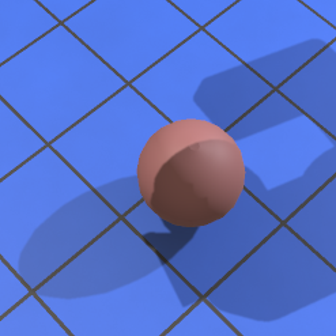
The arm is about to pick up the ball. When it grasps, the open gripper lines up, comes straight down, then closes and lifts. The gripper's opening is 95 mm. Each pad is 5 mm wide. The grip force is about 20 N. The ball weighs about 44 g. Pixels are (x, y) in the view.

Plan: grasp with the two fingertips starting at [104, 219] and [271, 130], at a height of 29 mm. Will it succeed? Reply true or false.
true
